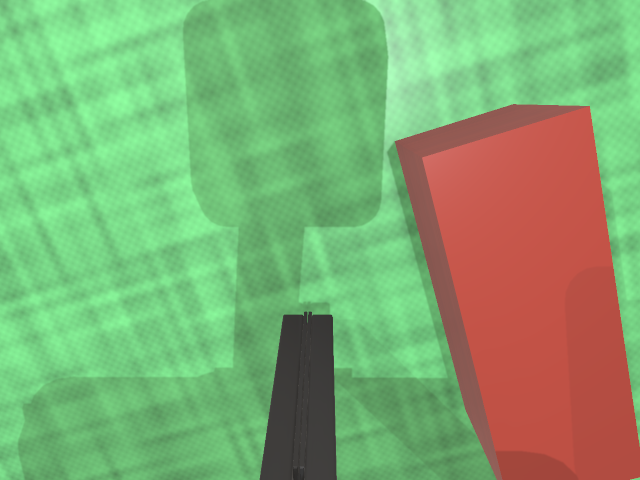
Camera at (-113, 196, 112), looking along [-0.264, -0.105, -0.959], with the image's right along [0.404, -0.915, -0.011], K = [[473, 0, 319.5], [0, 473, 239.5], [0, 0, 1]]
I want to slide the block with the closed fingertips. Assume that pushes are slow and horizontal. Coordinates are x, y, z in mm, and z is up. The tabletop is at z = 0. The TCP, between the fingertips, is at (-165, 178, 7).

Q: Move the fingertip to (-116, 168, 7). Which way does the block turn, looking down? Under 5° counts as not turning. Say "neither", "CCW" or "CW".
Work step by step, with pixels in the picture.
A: The push goes from (308, 331) to (437, 164).
In the picture, it goes mostly up.
The center of mass is at (511, 297). Projected to the push's height, it's at (496, 281).
The push's line passes left of the center of mass.
Pushing up, left of the center of mass, turns it clockwise.
Answer: CW
